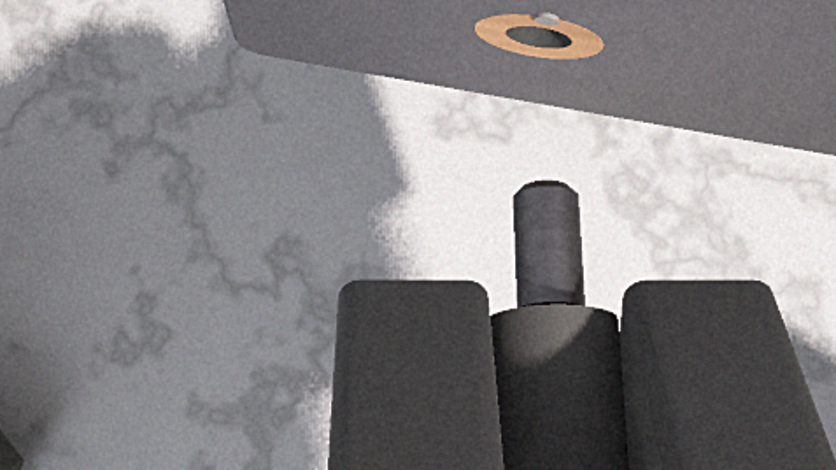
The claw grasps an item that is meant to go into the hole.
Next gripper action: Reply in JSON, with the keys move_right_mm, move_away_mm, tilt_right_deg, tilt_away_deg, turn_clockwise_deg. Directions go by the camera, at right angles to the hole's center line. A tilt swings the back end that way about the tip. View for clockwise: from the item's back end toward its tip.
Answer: {"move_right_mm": -2.3, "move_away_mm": 0.3, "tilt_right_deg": -10, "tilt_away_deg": 6, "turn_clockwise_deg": 0}

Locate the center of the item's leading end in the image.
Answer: (545, 187)

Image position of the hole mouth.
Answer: (538, 37)

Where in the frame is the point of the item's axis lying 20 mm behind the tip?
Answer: (557, 438)

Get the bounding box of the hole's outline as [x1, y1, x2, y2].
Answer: [505, 25, 572, 48]

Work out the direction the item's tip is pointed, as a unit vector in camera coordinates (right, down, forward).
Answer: [0.00, -0.89, 0.45]

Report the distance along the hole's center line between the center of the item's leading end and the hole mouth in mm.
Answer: 13.0 mm

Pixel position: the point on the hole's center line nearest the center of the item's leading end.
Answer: (517, 183)

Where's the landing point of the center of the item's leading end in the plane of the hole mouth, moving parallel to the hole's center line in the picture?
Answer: (565, 40)

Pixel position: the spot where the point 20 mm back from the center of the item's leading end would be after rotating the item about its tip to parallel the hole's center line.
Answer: (510, 436)
